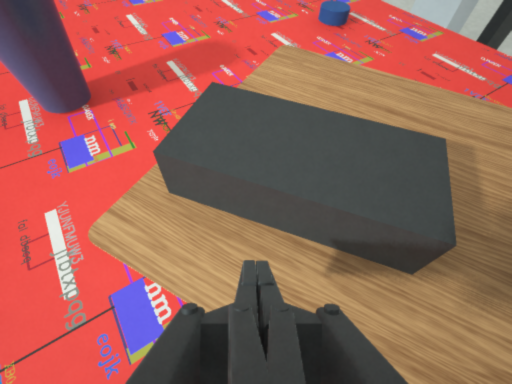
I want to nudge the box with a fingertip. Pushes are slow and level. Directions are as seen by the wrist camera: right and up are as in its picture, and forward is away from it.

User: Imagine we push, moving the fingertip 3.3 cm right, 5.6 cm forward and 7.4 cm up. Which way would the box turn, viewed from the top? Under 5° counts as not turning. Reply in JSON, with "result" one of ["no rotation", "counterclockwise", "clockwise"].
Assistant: {"result": "no rotation"}

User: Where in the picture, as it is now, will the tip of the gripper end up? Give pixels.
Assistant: (301, 153)

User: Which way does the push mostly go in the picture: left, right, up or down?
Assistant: up

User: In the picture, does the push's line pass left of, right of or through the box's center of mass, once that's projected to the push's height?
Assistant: Through it

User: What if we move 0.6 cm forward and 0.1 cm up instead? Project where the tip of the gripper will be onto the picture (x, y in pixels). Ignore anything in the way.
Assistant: (255, 276)

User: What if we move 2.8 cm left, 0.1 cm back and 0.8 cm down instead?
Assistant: (198, 300)

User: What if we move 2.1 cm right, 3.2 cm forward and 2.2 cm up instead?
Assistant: (288, 230)

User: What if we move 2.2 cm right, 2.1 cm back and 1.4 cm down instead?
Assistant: (306, 333)

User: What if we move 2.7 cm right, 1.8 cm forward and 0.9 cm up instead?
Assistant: (302, 256)

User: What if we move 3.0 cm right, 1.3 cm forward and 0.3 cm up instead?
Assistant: (309, 269)
